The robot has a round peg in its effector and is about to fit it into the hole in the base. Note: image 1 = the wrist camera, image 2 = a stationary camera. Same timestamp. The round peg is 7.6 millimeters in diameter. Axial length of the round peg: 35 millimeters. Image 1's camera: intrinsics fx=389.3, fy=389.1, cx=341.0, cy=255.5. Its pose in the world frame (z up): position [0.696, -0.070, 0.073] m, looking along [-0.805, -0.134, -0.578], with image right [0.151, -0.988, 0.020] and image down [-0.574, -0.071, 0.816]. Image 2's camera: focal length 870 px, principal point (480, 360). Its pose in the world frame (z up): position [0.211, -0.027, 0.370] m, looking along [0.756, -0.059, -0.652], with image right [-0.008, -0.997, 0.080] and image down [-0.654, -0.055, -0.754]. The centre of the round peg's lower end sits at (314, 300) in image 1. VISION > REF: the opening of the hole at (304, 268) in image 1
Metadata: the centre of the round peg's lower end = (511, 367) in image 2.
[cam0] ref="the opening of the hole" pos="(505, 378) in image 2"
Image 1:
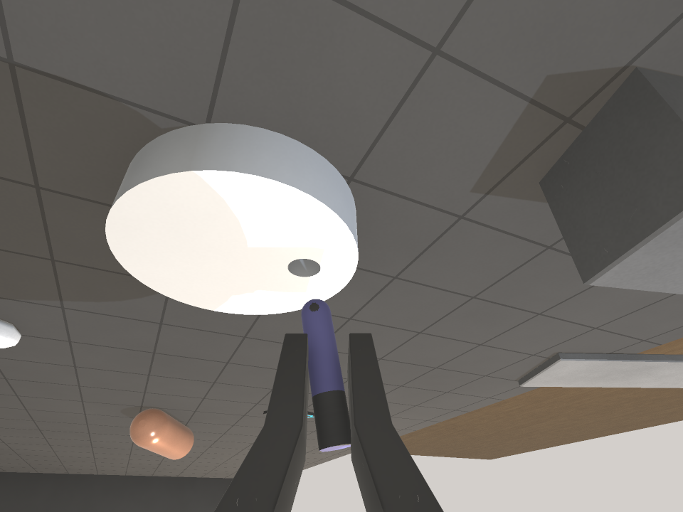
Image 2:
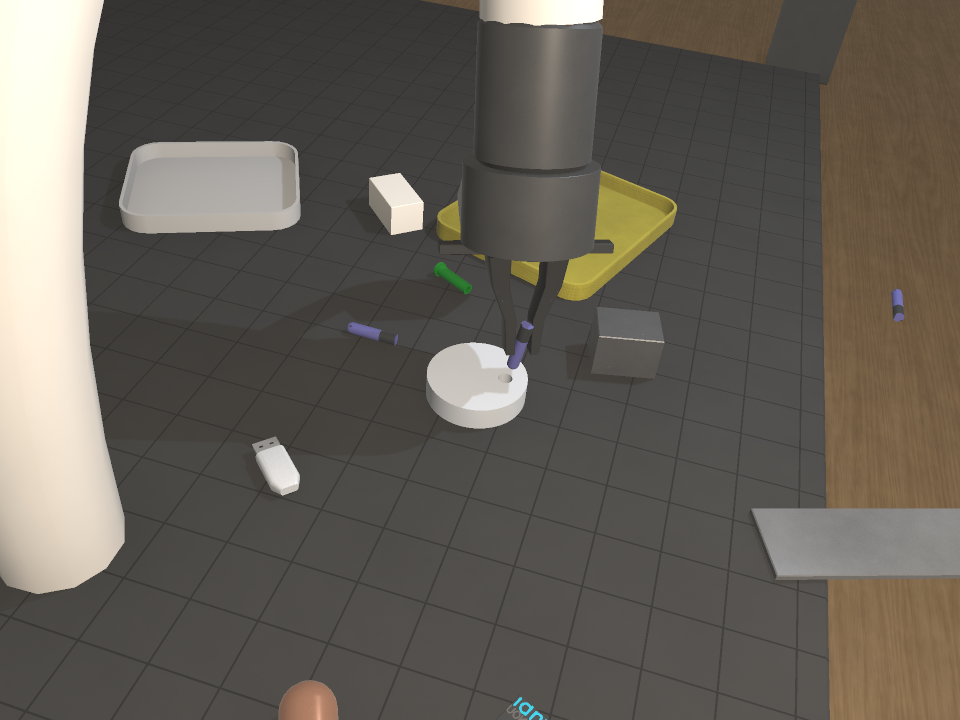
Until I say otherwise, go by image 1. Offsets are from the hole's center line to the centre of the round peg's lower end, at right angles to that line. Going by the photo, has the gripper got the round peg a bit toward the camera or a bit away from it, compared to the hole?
A bit away from the camera, 0.8 mm.
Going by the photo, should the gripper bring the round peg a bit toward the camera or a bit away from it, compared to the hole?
A bit toward the camera, 0.8 mm.
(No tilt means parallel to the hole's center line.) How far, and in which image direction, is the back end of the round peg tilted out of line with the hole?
9° to the right
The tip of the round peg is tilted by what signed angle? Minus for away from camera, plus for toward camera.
+2°
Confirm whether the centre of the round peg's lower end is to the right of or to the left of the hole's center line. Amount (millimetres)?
Right, 2.9 mm
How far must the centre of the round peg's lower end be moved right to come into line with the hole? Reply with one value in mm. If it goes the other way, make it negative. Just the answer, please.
-2.9
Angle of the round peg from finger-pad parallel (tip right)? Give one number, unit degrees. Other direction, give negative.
-9
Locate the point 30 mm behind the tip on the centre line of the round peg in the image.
(333, 423)
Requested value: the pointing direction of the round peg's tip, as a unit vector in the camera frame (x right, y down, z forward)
[-0.17, -0.83, 0.53]
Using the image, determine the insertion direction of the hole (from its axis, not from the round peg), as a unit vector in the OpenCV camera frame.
[-0.02, -0.82, 0.58]
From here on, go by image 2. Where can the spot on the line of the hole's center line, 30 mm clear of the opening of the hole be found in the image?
(510, 340)
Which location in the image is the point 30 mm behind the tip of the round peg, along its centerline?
(525, 331)
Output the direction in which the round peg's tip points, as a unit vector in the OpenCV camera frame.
[-0.24, 0.72, 0.65]
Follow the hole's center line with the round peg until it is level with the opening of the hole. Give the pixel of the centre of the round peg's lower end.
(510, 379)
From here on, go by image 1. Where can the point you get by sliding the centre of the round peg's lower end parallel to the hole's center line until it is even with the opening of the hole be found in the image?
(314, 270)
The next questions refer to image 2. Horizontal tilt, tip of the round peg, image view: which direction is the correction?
Right
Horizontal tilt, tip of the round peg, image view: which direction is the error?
Left
